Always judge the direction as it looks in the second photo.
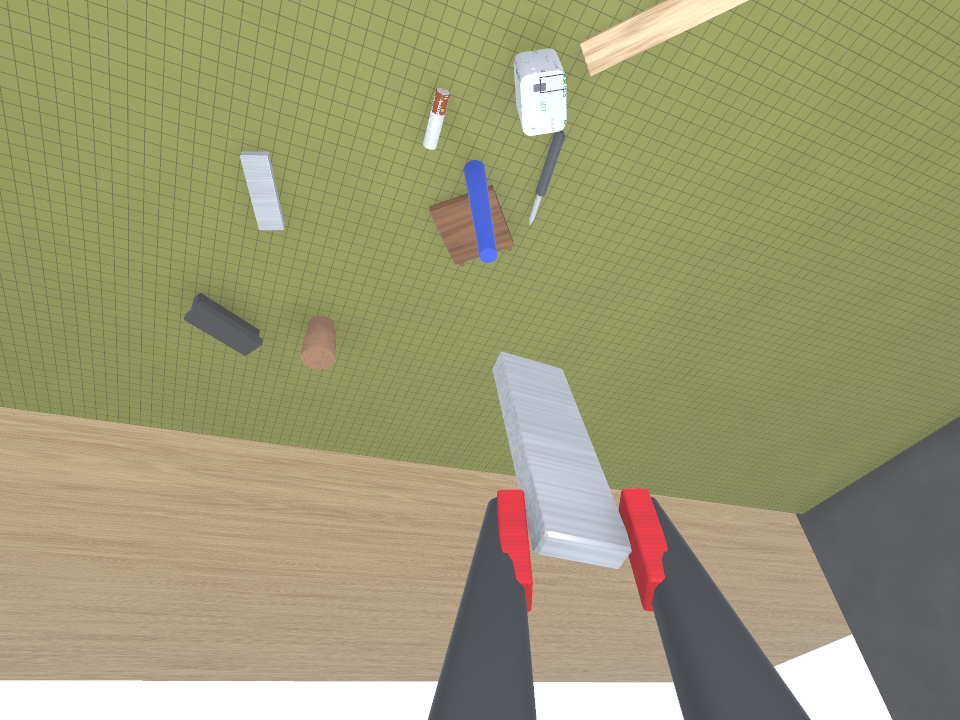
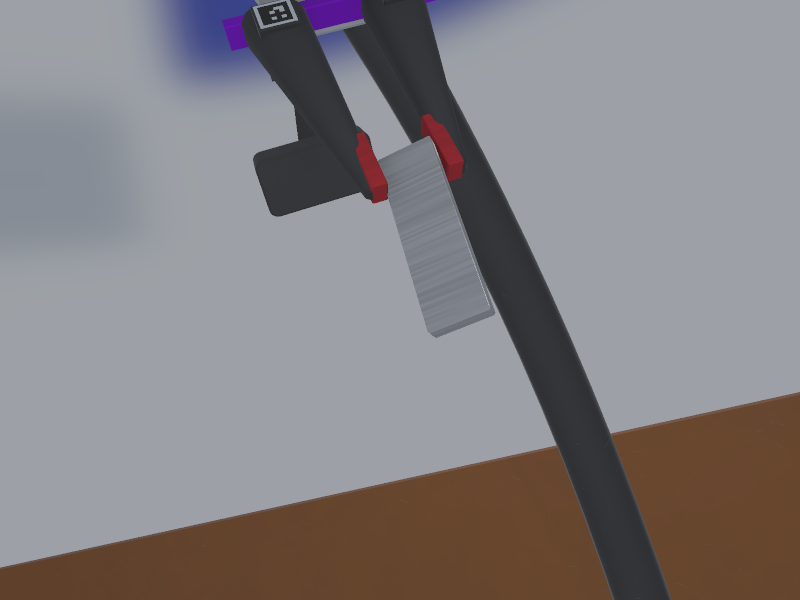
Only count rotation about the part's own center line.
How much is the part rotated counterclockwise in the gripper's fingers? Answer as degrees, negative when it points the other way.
+22.1
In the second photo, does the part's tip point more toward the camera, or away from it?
toward
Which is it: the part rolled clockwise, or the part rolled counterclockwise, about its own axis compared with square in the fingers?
counterclockwise
